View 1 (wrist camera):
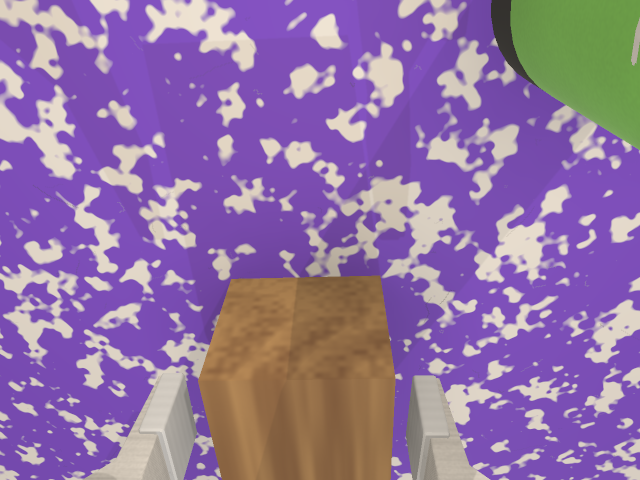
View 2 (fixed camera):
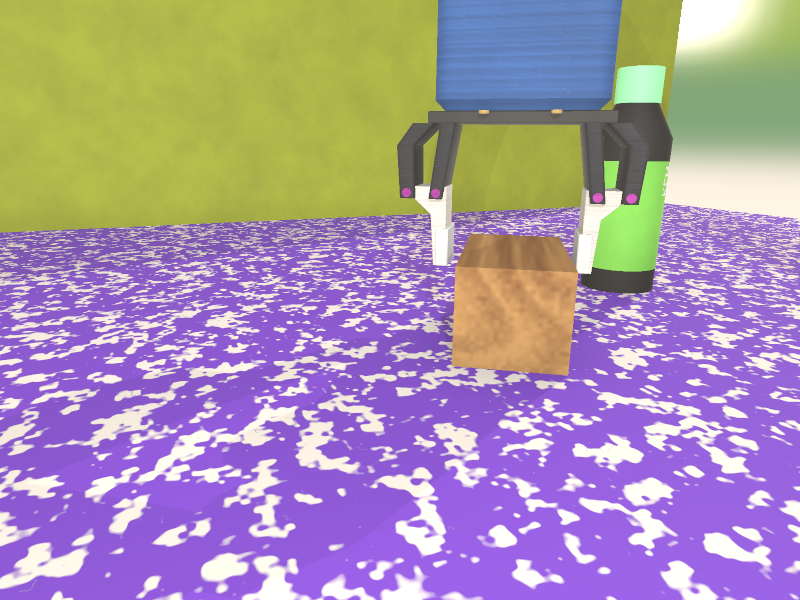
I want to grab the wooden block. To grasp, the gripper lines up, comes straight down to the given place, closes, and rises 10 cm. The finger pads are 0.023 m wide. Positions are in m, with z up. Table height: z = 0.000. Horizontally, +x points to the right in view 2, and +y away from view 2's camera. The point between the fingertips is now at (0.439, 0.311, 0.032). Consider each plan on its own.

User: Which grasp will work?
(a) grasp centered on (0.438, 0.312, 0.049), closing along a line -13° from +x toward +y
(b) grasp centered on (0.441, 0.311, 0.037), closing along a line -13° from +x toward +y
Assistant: (b)
